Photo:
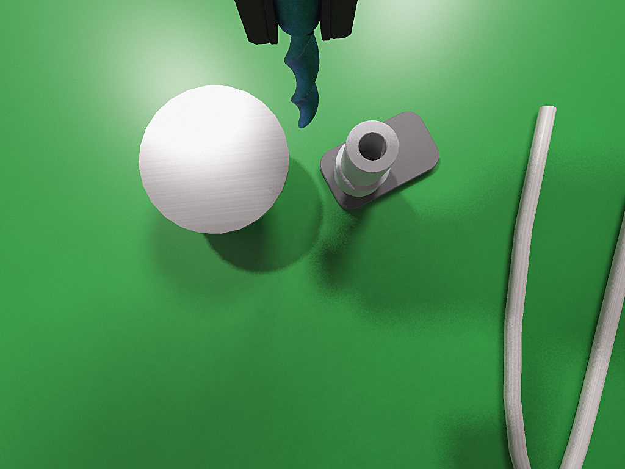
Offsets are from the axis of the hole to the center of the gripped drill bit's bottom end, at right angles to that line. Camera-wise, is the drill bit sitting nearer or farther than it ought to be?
farther

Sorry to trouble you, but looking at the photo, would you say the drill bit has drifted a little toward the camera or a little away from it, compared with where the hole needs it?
away

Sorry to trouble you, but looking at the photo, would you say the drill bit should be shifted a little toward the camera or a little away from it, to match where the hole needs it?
toward

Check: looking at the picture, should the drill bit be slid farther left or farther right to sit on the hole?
Farther right
